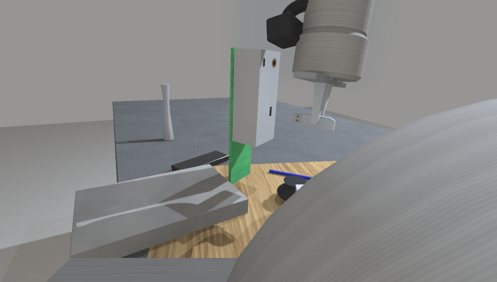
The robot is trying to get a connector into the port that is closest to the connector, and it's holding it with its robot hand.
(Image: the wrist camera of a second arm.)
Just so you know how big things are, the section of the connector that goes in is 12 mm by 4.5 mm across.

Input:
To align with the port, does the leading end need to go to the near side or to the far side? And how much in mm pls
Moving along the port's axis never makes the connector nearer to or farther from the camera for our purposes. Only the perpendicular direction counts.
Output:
Can't tell exactly from this view: somewhere between 1.0 mm to the near side and 12.0 mm to the far side. I'd look again from closer, or from another side.
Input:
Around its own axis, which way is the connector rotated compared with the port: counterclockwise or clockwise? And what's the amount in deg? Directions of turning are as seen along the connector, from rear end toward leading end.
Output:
Can't tell exactly from this view: probably between 41 degrees clockwise and 8 degrees counterclockwise. A closer look or another angle would help.
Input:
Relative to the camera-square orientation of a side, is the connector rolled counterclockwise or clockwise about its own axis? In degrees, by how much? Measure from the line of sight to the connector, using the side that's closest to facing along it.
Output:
Can't tell exactly from this view: somewhere between 19 degrees clockwise and 30 degrees counterclockwise. A closer look or another angle would help.
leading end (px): (294, 117)
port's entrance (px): (270, 111)
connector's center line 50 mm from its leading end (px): (333, 125)
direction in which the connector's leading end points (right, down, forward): [-0.82, -0.24, 0.53]
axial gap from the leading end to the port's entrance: 36.1 mm
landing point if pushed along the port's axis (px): (269, 113)
